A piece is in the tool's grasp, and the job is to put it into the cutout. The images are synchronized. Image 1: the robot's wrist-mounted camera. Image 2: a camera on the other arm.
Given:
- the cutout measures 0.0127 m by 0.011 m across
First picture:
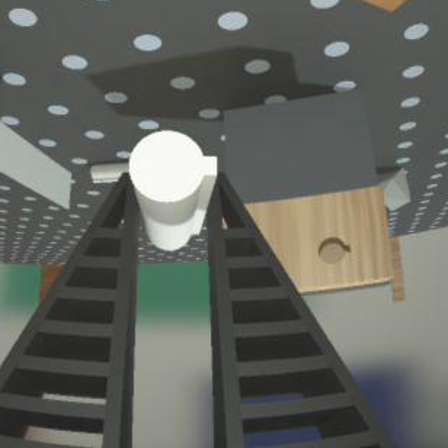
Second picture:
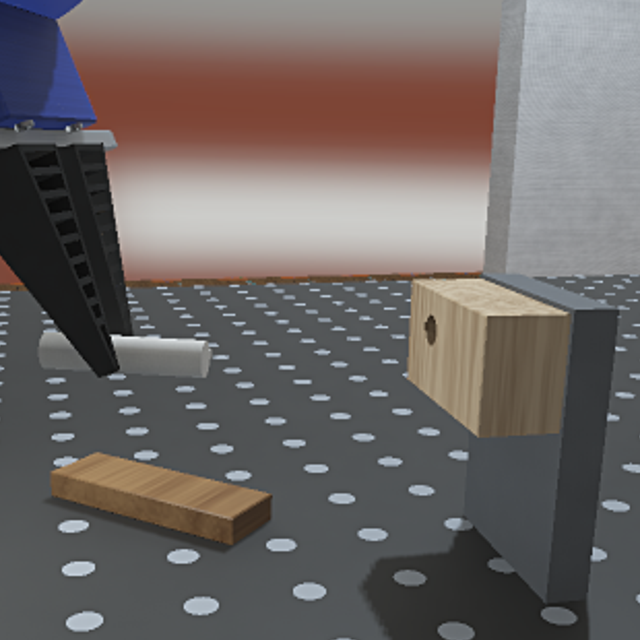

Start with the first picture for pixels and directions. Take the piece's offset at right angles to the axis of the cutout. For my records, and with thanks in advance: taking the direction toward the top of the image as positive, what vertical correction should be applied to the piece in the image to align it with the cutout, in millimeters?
+2 mm
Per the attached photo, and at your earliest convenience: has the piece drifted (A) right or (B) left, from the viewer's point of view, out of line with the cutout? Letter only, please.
B
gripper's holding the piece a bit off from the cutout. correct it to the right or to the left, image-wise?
to the right
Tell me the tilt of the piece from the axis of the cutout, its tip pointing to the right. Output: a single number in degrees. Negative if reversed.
-19.4
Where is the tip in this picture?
(169, 228)
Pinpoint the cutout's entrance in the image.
(332, 250)
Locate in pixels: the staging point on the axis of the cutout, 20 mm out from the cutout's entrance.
(331, 243)
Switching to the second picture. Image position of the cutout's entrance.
(431, 330)
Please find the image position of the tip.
(205, 359)
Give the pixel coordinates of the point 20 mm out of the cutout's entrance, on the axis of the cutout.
(376, 331)
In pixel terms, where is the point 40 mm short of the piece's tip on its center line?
(71, 351)
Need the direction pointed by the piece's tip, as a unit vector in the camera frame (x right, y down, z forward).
[0.99, 0.06, -0.10]
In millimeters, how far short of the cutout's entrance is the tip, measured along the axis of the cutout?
82 mm
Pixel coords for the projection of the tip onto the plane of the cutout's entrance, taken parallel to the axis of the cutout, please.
(473, 350)
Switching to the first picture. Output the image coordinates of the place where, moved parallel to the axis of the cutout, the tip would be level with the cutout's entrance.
(238, 264)
